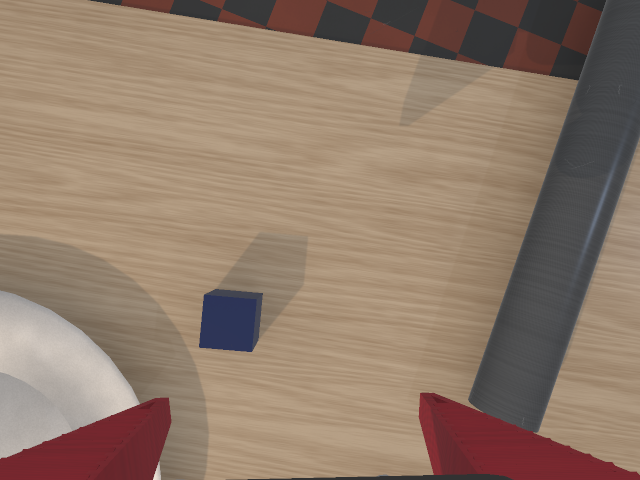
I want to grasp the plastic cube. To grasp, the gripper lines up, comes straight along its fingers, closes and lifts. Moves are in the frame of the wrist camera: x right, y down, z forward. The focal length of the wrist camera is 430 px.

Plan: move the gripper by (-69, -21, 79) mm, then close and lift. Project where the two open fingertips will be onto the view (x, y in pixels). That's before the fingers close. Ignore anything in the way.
(82, 301) and (238, 299)

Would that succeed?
No.

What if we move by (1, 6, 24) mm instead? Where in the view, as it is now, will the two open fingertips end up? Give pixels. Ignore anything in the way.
(196, 400) and (406, 396)

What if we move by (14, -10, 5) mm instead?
(220, 370) and (460, 365)

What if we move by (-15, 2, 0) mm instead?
(121, 415) and (370, 410)

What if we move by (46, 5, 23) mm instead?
(325, 397) and (536, 393)

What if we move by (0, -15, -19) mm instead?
(143, 379) and (436, 373)
